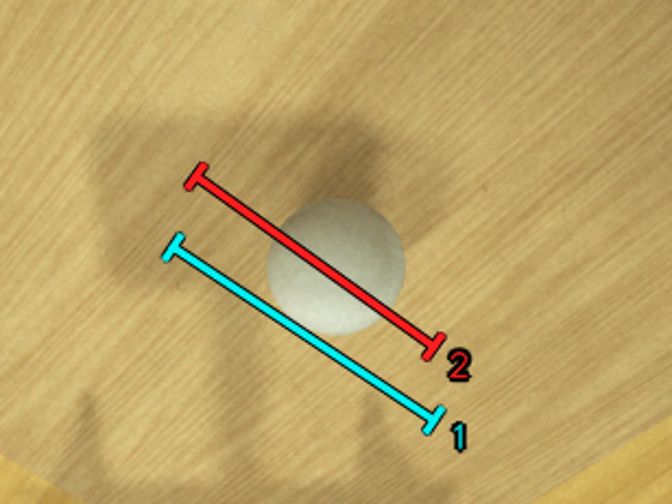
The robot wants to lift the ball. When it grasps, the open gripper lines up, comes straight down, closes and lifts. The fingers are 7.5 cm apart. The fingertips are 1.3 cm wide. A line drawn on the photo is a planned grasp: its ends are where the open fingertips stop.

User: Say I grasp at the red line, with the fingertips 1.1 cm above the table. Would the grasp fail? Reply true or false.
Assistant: false
